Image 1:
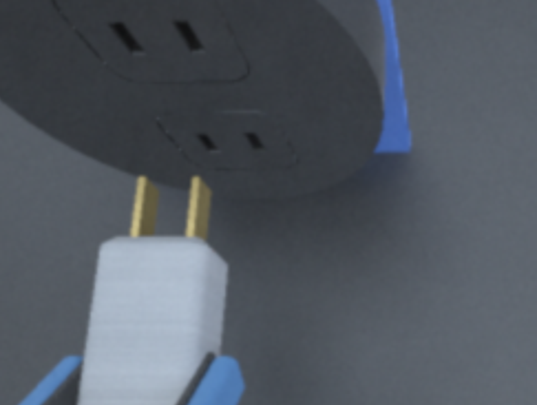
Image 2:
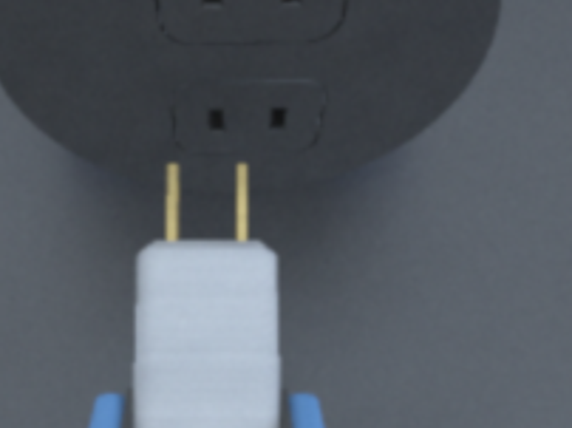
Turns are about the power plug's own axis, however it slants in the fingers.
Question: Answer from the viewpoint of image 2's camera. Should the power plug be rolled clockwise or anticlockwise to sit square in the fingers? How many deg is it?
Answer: 0.0 degrees
